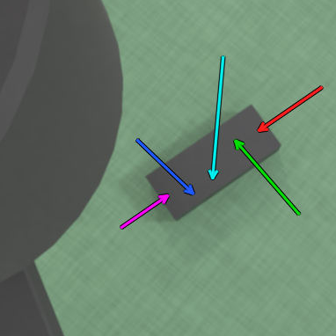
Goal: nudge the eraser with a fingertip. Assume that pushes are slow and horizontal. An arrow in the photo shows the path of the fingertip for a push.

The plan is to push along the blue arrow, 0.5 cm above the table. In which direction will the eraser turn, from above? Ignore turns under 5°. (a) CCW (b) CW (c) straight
a
